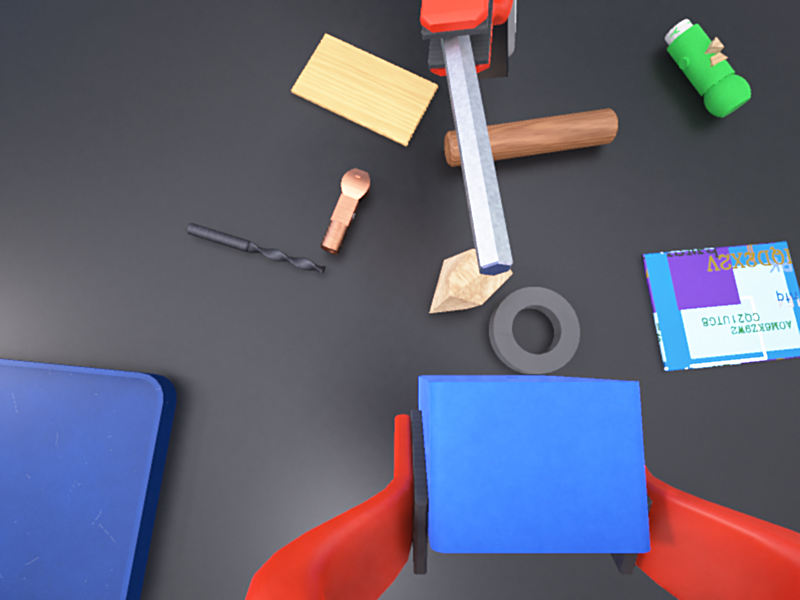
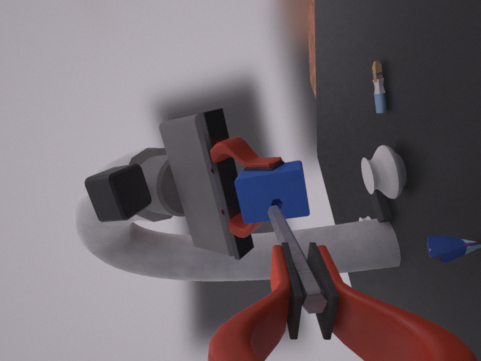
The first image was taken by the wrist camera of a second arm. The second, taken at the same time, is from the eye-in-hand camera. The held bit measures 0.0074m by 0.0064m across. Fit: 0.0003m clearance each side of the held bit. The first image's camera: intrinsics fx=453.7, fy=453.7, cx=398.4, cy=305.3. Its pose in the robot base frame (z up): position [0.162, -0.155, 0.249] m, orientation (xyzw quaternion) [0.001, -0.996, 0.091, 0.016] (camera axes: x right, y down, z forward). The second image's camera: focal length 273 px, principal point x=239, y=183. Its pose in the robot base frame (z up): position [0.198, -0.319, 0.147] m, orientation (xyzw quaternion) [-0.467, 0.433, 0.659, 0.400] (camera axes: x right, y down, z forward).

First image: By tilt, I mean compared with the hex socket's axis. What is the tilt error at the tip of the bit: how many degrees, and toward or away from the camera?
10° toward the camera
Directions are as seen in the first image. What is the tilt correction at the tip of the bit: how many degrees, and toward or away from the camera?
10° away from the camera
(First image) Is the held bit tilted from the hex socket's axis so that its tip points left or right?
right
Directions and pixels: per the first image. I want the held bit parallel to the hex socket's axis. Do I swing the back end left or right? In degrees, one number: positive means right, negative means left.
8
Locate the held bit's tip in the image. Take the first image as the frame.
x=495, y=269
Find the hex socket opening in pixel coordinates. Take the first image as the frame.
x=523, y=377
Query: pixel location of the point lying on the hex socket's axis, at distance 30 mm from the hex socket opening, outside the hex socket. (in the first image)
x=518, y=230
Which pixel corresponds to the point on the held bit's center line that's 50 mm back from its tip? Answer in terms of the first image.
x=461, y=78
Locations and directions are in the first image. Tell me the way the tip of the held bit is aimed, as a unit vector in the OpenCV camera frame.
[0.09, 0.94, -0.33]
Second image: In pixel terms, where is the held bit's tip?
x=273, y=211
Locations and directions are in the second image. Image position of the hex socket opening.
x=277, y=204
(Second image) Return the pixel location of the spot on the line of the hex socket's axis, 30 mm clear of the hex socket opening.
x=274, y=225
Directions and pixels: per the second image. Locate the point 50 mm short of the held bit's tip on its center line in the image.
x=291, y=249
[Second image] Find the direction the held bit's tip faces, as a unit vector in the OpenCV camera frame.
[0.00, -0.19, 0.98]
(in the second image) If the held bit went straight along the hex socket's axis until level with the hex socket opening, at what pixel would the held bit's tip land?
x=275, y=196
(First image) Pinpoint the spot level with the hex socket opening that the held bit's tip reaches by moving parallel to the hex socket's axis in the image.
x=499, y=377
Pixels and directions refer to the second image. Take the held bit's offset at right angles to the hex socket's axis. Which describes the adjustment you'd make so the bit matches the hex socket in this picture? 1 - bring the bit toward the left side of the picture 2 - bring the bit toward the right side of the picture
2
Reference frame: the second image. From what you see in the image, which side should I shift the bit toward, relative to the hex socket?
The right
